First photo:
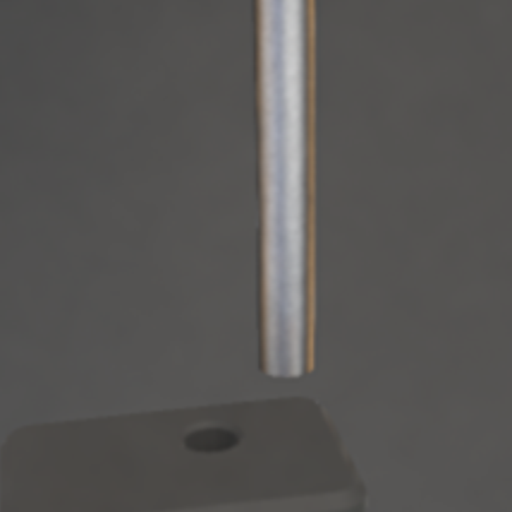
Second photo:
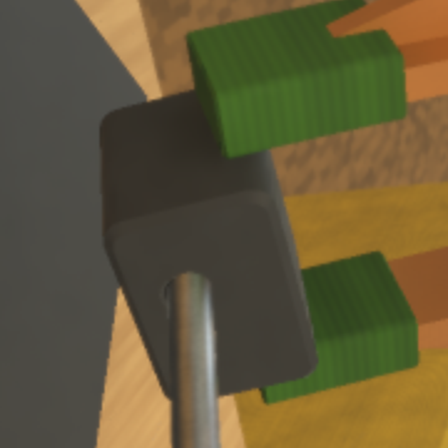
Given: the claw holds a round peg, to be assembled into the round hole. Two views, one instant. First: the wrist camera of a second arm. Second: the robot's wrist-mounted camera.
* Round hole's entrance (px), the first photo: [210, 436]
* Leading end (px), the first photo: [285, 365]
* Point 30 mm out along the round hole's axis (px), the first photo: [196, 152]
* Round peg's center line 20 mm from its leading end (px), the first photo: [285, 168]
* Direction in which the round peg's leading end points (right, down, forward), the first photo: [0.04, 0.86, 0.51]
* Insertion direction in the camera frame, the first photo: [0.06, 0.84, 0.54]
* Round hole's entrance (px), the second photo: [185, 294]
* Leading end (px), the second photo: [190, 289]
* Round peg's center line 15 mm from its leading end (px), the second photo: [193, 372]
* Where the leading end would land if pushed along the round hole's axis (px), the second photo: [185, 248]
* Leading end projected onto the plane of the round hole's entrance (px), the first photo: [287, 438]

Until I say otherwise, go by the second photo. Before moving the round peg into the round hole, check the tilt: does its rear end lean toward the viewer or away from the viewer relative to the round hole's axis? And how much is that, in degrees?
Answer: Toward, 1°

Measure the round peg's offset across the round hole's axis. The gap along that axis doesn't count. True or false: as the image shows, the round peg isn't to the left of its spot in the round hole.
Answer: True

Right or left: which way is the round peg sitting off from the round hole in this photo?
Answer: right

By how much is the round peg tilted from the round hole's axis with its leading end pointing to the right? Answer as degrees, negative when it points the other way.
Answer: 2

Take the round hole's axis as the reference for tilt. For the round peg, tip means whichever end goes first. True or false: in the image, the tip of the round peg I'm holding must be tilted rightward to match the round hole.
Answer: False

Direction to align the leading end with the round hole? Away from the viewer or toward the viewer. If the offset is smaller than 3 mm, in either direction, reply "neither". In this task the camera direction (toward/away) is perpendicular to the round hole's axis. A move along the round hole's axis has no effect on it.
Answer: Away

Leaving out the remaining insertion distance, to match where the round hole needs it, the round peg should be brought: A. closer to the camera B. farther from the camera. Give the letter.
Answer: B
